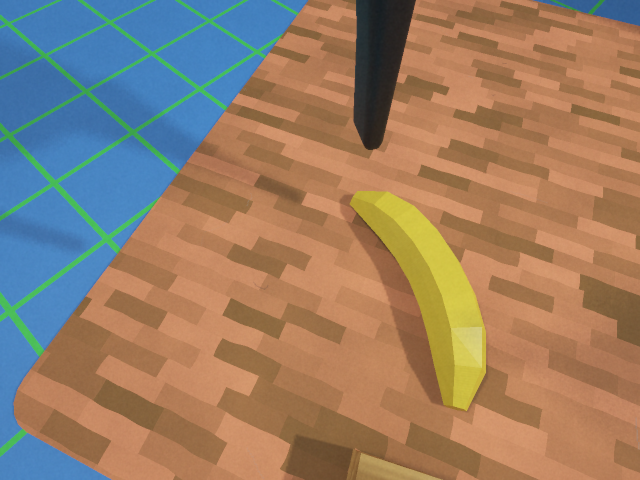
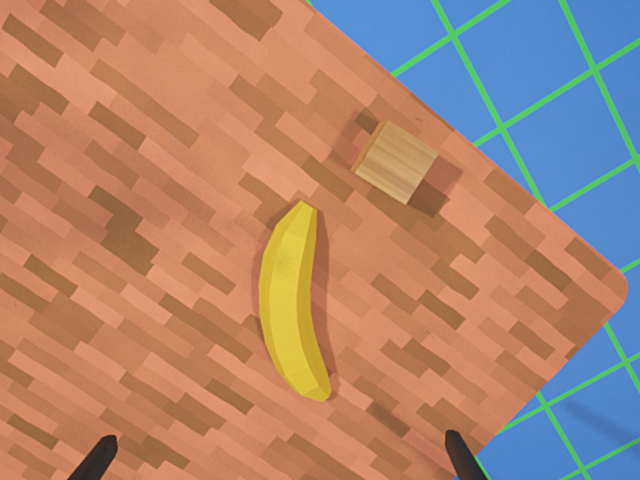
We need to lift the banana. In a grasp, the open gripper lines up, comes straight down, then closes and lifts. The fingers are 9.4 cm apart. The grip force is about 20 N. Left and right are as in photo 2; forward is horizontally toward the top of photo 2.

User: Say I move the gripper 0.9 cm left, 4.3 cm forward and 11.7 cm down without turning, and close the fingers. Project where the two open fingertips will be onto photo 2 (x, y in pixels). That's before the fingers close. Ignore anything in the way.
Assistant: (192, 222) and (368, 221)

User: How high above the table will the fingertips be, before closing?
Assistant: 1.5 cm

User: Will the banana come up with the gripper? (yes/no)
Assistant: no

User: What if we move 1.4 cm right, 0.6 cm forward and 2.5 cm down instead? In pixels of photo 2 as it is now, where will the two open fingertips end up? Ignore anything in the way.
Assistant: (188, 377) and (463, 374)

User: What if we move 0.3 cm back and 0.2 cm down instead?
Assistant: (121, 446) and (442, 442)

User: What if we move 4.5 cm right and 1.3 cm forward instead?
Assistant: (275, 400) and (607, 396)

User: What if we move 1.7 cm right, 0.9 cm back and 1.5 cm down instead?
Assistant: (193, 434) and (481, 430)

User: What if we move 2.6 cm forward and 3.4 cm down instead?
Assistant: (152, 313) and (419, 310)

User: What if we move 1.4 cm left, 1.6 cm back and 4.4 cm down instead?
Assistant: (134, 404) and (373, 401)

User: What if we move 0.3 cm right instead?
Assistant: (126, 443) and (454, 438)
